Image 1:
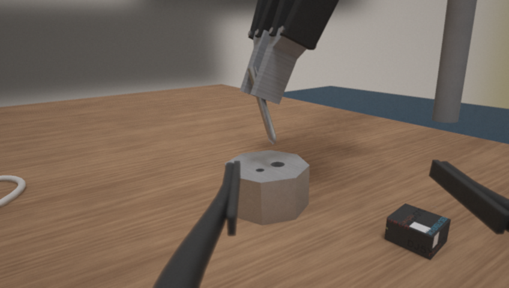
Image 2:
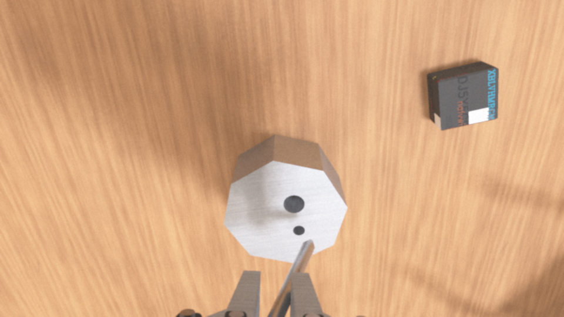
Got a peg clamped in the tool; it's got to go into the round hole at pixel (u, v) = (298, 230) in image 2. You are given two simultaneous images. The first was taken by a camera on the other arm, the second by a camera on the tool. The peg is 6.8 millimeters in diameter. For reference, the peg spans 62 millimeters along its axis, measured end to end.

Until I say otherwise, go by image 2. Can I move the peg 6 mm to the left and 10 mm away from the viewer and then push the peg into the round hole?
No. Tilt the peg's tail end 21.9 degrees to the right and 4.2 degrees toward the viewer, pivoting on its tip. Then make that move, and guide it straight in.
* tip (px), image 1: [274, 143]
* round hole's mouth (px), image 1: [260, 170]
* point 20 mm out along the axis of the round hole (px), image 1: [259, 146]
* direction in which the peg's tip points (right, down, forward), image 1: [0.29, 0.96, 0.02]
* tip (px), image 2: [311, 241]
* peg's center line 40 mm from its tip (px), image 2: [282, 303]
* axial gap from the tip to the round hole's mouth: 22 mm
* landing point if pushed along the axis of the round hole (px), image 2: [308, 215]
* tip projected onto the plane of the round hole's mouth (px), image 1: [274, 169]
